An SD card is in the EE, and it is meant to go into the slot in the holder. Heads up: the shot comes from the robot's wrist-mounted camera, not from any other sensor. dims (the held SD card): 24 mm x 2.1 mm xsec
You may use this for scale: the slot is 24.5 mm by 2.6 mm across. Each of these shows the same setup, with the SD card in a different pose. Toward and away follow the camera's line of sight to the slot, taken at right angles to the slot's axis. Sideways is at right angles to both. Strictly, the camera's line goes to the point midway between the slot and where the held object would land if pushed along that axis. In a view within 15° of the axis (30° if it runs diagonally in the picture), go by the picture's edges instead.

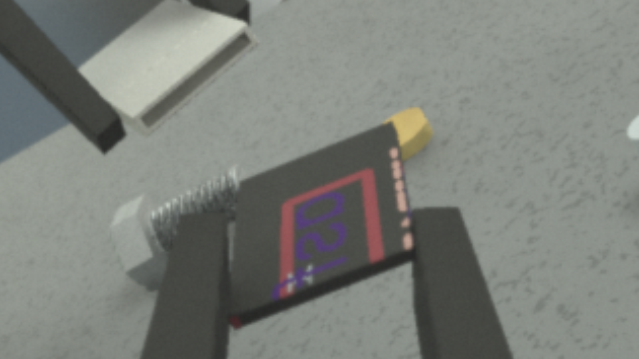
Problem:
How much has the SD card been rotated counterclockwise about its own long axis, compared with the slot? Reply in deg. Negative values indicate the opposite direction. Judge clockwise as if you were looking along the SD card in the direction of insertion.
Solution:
-8

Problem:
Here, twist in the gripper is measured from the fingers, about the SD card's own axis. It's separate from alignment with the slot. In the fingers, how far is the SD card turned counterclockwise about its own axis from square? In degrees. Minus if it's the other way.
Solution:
22

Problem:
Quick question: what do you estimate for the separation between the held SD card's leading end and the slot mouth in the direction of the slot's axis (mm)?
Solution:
51

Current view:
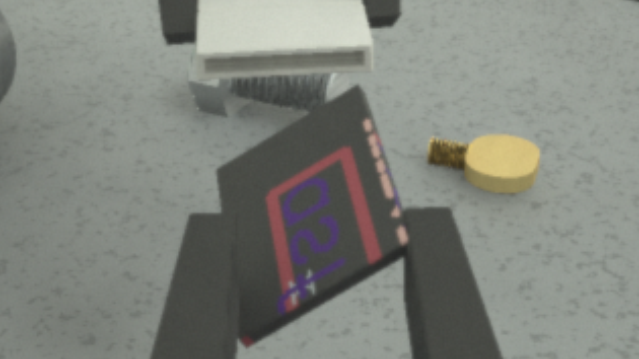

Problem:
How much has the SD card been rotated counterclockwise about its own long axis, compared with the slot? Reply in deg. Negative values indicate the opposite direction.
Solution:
31

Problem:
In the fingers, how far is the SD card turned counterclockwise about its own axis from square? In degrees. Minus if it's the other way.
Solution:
30

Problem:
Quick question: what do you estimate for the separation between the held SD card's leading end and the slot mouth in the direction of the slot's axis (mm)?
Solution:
14
